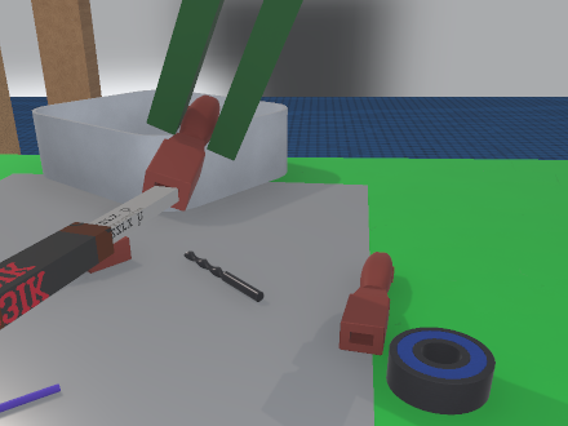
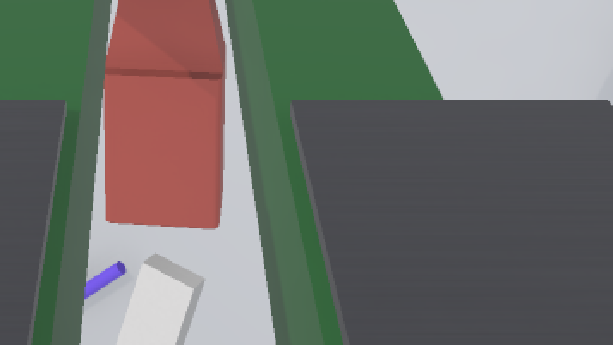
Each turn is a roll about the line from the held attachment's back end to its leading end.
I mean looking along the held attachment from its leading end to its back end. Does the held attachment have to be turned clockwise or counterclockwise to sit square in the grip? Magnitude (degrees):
6° clockwise

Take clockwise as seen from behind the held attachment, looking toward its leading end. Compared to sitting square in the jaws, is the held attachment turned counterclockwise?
no

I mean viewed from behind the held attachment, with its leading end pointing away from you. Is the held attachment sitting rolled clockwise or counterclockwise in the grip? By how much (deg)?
6° clockwise

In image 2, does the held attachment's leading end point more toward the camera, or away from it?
away
